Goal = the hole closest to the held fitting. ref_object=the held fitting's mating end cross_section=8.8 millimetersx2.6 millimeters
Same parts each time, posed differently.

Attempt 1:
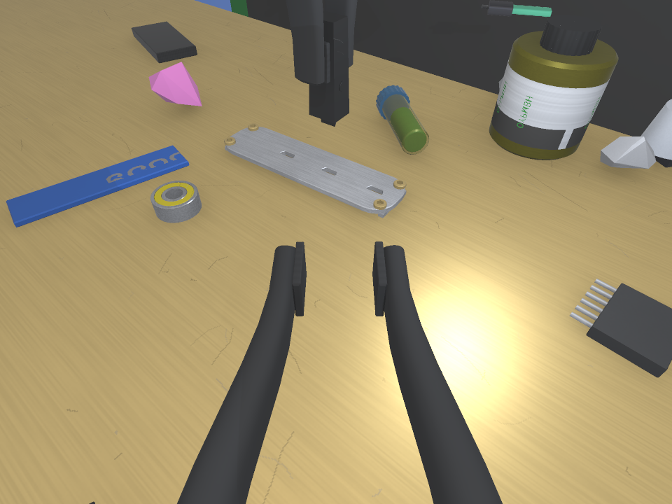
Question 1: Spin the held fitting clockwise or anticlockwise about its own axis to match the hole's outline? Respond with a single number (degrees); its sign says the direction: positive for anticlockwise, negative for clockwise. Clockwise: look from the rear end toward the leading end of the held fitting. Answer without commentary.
0
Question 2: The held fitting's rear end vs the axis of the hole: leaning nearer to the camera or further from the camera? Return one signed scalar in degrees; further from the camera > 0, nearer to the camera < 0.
0
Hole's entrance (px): (329,170)
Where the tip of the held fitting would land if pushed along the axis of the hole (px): (329,170)
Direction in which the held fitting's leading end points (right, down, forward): [-0.01, 0.71, 0.71]

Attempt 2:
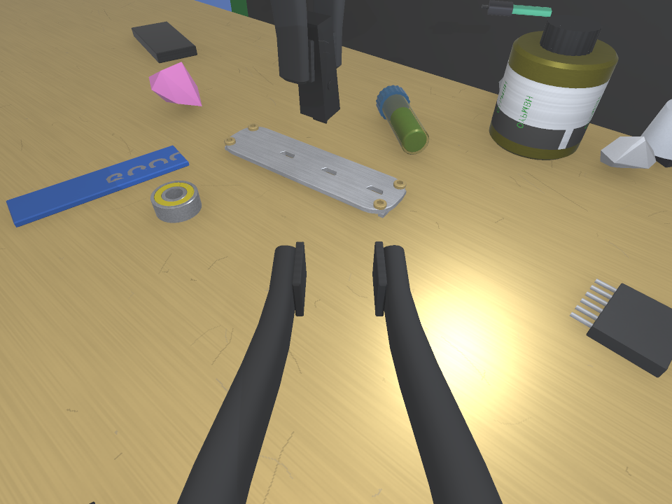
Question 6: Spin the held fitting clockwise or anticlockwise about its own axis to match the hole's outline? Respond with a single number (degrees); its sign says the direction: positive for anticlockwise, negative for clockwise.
-1
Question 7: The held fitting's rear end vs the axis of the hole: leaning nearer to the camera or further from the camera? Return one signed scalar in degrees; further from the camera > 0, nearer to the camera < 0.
-5
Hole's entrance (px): (329,170)
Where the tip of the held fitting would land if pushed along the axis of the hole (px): (322,167)
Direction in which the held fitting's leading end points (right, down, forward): [0.05, 0.64, 0.76]
